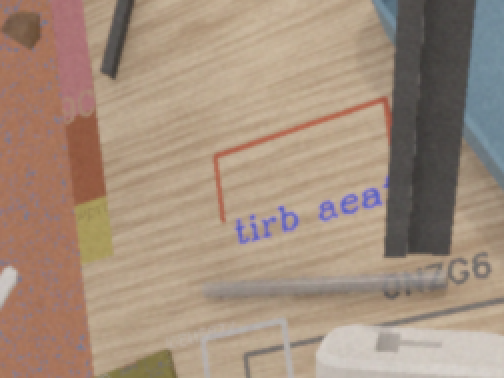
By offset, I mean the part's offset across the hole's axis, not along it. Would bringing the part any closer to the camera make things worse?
No
